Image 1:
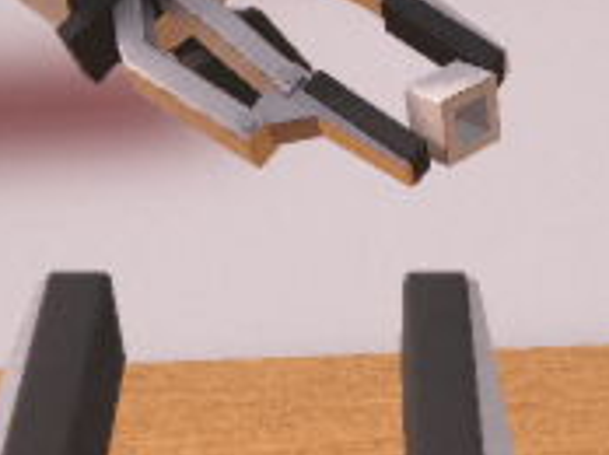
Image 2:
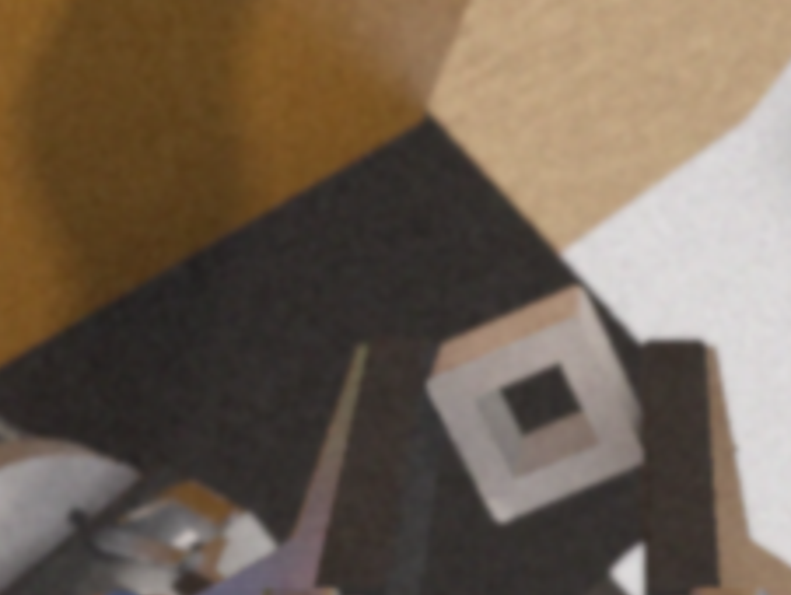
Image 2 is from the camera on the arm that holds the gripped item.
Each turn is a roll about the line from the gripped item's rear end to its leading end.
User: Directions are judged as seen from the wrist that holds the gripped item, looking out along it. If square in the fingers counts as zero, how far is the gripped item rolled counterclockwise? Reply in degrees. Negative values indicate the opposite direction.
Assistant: 24
